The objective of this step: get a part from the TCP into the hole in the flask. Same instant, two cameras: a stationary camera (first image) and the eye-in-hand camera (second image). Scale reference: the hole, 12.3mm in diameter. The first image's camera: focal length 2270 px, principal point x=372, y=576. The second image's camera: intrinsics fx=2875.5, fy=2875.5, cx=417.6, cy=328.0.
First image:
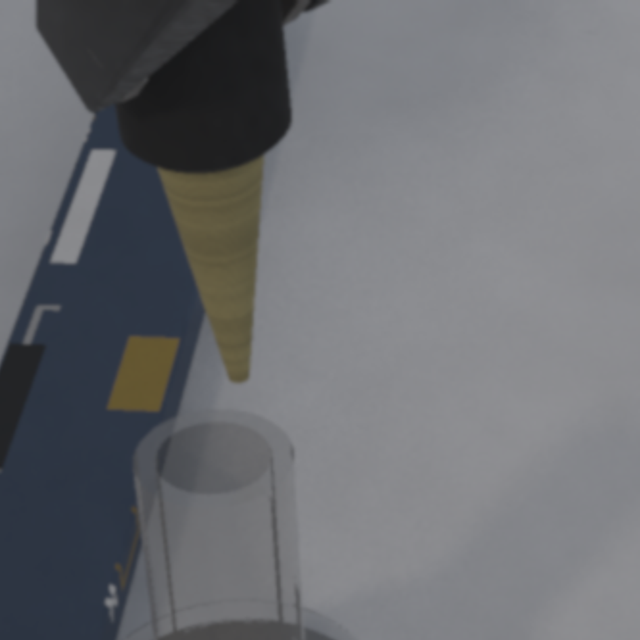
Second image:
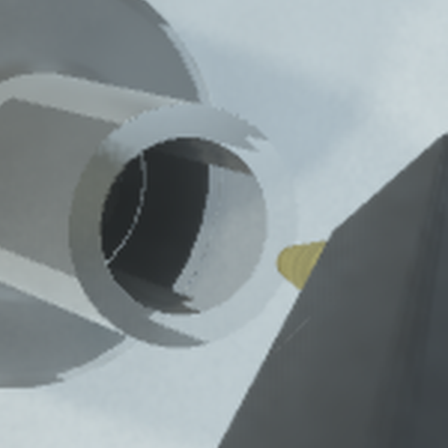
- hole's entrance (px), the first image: x=213, y=457
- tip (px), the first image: x=239, y=376
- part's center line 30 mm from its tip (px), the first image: x=206, y=127
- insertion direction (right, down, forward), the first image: [0.02, 0.75, 0.66]
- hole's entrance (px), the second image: x=185, y=226
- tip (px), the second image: x=292, y=262
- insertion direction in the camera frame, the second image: [-0.44, -0.15, 0.89]
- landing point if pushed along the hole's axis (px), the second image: x=250, y=249
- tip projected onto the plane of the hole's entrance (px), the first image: x=243, y=432

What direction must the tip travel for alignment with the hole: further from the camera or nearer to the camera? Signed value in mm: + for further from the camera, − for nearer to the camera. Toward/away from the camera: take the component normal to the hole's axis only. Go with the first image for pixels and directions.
-3.9

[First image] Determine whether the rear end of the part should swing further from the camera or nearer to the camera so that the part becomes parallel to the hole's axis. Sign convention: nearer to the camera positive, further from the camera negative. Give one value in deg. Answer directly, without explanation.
-2

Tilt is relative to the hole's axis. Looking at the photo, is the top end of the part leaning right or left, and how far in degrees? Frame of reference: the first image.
Left, 2°

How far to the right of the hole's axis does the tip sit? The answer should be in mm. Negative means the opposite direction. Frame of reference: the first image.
+3.3

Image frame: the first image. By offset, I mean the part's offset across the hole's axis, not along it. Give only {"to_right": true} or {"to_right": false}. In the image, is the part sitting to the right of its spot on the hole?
{"to_right": true}
